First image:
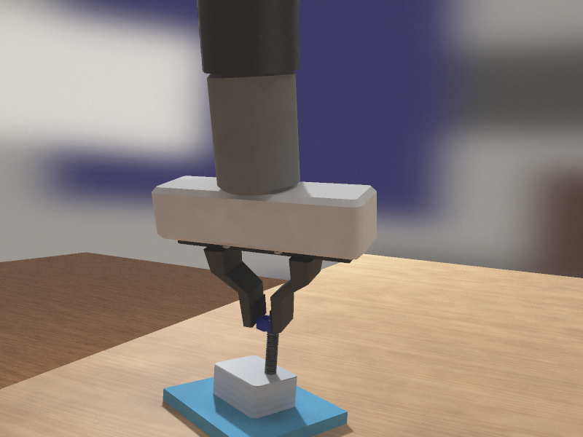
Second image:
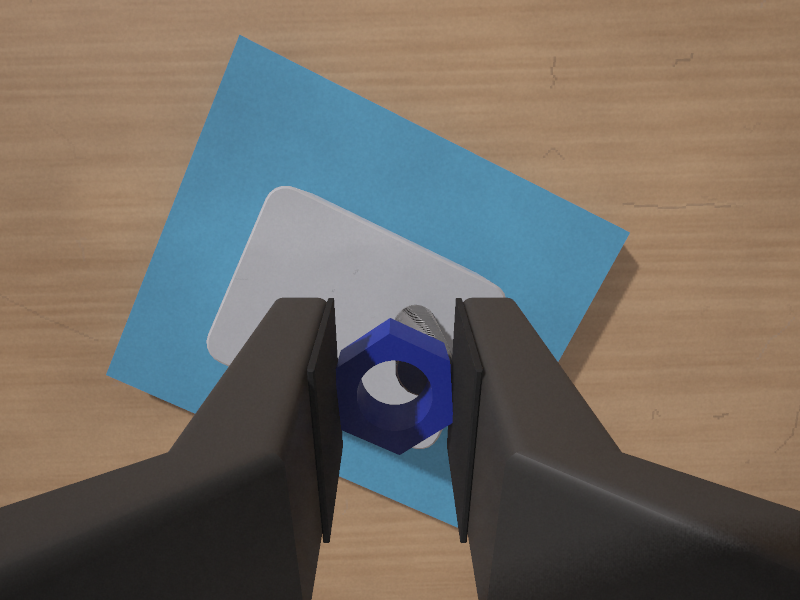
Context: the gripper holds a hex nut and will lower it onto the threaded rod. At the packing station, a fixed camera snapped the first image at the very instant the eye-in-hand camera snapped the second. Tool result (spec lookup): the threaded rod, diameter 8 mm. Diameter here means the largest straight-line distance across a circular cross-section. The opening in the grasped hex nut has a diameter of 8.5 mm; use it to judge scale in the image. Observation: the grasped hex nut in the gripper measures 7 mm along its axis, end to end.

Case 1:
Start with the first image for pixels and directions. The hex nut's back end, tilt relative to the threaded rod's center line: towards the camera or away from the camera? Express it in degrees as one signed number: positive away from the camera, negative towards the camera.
-3.2
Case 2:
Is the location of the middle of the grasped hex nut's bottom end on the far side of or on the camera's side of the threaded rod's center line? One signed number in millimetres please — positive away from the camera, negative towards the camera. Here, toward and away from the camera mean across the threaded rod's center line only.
1.7
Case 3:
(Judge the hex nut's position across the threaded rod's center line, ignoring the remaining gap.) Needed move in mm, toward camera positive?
1.7 mm
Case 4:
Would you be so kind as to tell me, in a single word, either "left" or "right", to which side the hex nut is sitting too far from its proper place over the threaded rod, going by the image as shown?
left
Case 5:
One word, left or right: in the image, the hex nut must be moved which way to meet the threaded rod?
right
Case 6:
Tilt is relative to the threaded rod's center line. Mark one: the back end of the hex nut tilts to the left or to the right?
left
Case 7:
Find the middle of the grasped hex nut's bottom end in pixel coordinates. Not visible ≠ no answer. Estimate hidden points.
(267, 328)
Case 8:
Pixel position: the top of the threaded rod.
(273, 332)
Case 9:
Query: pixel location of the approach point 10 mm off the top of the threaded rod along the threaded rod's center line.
(274, 316)
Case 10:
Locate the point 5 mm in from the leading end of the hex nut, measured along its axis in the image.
(267, 320)
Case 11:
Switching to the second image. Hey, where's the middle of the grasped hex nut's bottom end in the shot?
(394, 373)
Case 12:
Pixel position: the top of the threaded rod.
(425, 369)
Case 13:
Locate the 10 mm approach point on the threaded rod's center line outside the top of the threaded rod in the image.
(431, 397)
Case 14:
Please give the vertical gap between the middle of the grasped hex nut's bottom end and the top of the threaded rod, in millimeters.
1.8
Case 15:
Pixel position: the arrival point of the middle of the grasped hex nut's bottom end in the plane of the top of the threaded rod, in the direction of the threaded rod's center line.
(394, 369)
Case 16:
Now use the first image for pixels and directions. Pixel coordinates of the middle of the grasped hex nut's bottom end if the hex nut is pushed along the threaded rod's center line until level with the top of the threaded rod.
(267, 331)
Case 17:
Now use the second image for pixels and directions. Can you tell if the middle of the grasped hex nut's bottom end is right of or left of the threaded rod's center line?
left
